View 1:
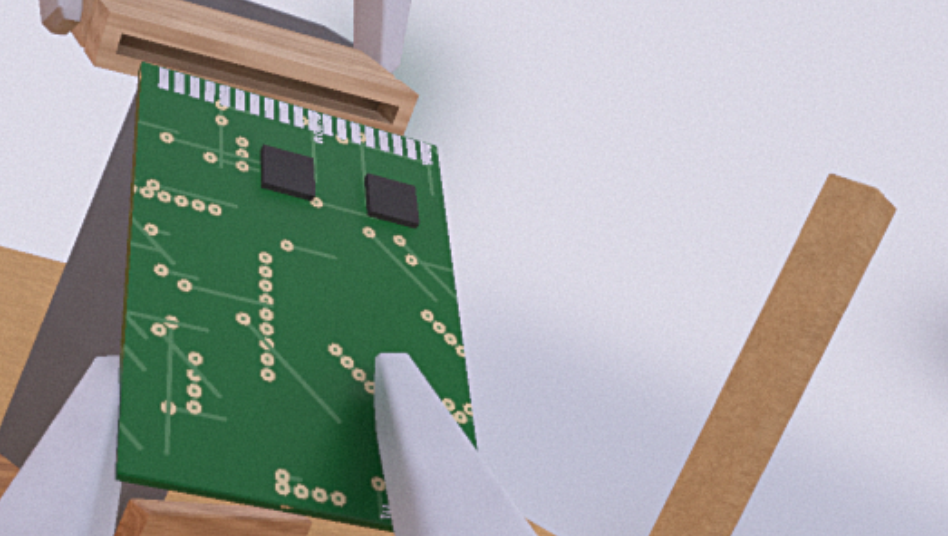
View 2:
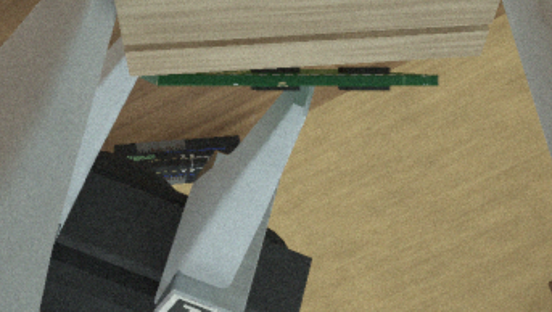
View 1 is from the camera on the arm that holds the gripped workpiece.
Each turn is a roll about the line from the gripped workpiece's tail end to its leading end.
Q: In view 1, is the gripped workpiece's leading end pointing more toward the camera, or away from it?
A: Away
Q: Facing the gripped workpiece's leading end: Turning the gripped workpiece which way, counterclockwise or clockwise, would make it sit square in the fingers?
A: Clockwise
